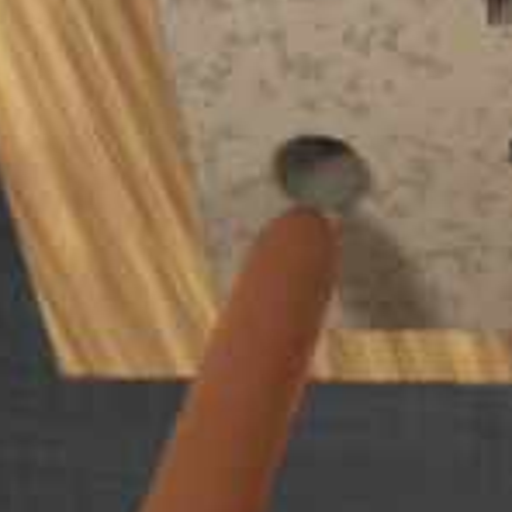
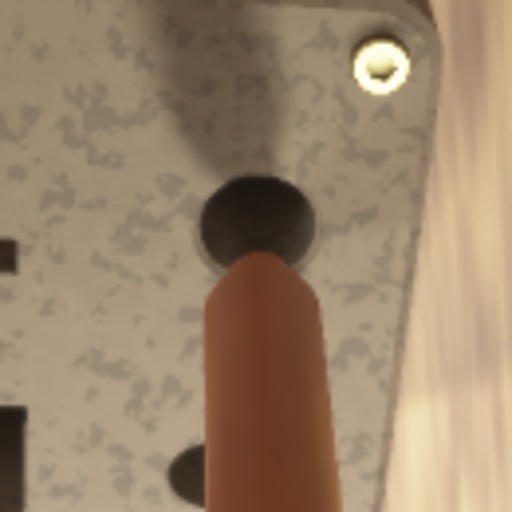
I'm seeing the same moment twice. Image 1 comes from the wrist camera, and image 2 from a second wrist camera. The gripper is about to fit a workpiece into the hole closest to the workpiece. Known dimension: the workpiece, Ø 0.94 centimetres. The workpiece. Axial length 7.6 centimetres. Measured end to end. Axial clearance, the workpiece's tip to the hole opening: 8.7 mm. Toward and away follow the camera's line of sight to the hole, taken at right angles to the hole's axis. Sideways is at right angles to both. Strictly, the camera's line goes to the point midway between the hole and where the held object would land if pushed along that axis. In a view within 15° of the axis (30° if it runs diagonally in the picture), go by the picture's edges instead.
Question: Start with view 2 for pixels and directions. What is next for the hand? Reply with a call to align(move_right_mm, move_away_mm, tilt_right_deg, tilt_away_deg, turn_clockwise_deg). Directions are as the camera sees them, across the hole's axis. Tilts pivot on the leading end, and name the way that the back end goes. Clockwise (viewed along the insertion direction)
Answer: align(0.1, 0.1, 0, 0, 0)
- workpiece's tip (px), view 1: (305, 226)
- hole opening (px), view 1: (320, 178)
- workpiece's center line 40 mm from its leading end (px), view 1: (208, 497)
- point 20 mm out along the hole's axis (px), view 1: (279, 292)
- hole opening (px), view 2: (258, 230)
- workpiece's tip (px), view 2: (259, 280)
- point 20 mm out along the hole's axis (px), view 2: (266, 355)
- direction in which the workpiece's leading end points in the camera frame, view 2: [-0.02, -0.50, 0.86]
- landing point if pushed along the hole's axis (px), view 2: (256, 229)
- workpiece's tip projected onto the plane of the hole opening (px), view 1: (322, 179)
